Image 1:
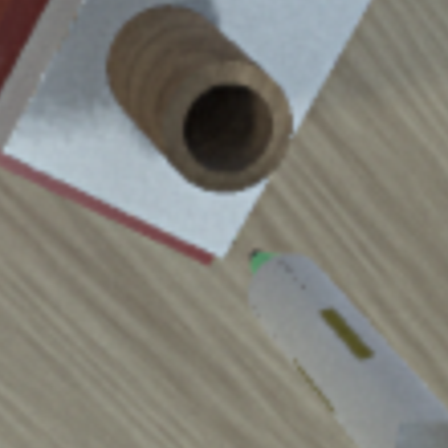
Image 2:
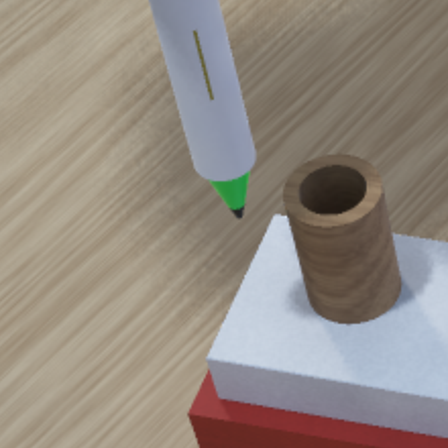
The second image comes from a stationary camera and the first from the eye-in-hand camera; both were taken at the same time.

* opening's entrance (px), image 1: (228, 128)
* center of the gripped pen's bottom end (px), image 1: (254, 253)
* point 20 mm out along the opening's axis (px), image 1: (286, 186)
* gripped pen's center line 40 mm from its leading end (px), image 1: (369, 388)
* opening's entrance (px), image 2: (332, 189)
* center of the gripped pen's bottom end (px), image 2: (239, 216)
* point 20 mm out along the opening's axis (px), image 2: (312, 99)
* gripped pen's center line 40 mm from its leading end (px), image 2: (189, 21)
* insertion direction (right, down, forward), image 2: [0.00, 0.63, 0.78]
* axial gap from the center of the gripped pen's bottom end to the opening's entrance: 1.7 mm
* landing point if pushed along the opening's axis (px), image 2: (241, 223)
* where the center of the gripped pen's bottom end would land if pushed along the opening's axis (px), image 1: (250, 248)
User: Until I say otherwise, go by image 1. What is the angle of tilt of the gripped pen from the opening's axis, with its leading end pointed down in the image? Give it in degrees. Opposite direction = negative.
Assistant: 1
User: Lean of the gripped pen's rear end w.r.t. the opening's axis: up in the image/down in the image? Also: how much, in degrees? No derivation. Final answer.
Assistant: up, 1°
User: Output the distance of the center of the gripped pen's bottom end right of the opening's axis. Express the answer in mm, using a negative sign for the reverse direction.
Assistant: 0.9
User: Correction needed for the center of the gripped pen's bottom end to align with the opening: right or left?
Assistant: left
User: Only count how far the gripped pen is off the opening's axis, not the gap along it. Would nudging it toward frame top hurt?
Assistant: No
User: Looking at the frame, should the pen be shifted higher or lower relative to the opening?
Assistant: Higher
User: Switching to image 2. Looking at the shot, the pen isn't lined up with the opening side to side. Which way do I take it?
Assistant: Right
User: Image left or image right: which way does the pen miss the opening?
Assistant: Image left
